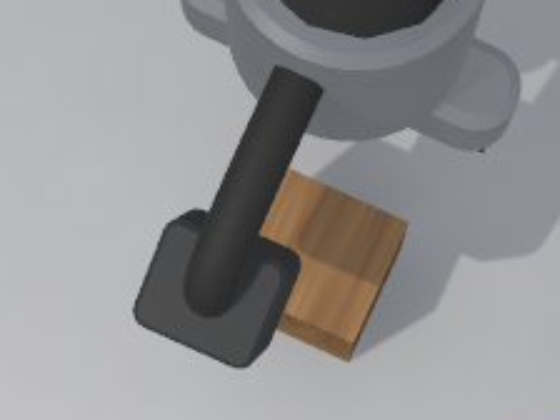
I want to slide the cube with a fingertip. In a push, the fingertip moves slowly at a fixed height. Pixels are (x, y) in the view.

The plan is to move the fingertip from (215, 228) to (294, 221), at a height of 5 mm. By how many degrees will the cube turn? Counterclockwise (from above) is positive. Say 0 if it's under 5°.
-19
